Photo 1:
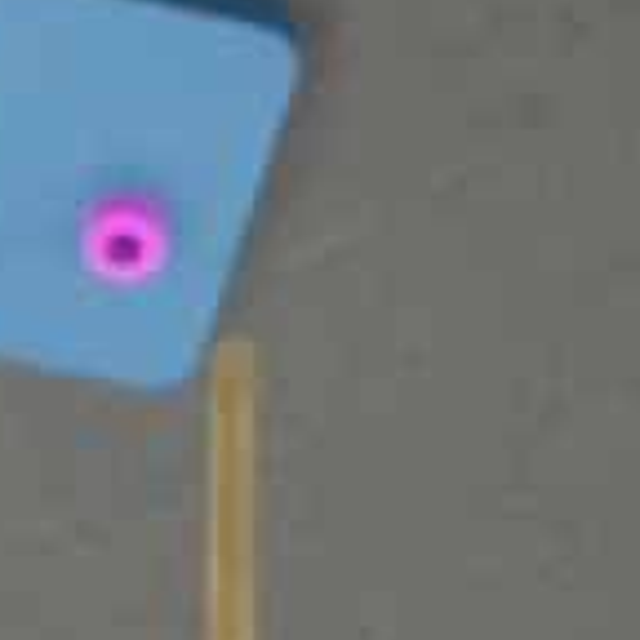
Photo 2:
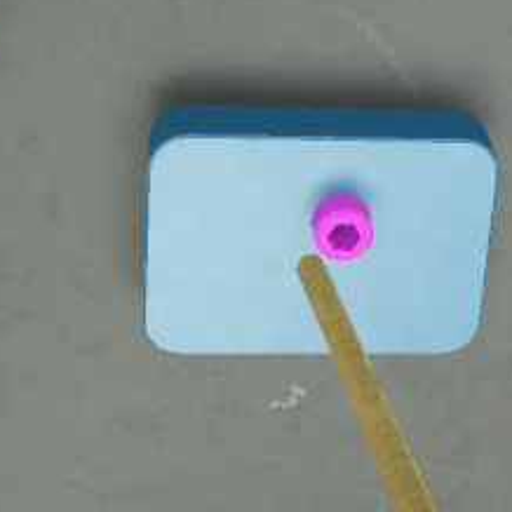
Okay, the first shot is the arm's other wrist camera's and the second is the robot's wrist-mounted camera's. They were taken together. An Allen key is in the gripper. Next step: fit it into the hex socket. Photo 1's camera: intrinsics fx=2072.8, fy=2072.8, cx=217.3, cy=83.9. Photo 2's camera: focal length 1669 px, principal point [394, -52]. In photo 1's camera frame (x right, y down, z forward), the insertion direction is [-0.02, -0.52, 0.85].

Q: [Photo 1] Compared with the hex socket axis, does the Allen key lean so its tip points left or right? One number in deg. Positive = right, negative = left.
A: 2

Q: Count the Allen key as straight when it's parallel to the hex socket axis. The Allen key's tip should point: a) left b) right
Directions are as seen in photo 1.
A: a

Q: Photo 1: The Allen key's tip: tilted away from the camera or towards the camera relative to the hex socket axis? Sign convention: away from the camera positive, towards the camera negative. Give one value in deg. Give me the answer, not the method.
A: -9

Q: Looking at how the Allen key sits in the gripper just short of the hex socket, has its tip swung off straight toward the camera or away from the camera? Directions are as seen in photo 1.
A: Its tip has swung 9° toward the camera.

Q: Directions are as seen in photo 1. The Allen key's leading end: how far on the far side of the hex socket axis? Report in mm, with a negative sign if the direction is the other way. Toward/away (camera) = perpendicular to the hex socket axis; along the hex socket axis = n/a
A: -3.4

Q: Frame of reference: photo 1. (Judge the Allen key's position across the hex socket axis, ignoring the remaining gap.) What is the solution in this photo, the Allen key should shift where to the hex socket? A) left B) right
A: A
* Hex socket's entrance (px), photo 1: [124, 248]
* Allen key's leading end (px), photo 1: [234, 347]
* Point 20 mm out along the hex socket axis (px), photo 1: [120, 397]
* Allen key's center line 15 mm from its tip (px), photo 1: [232, 499]
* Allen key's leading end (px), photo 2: [309, 265]
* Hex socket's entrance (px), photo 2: [344, 237]
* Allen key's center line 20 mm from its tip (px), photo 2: [360, 381]
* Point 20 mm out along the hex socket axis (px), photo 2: [361, 339]
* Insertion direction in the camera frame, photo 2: [-0.12, -0.37, 0.92]
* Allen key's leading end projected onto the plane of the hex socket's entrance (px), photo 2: [298, 176]
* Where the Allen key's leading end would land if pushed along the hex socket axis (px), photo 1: [227, 215]

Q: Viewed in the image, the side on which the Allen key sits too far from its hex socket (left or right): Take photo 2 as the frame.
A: Left
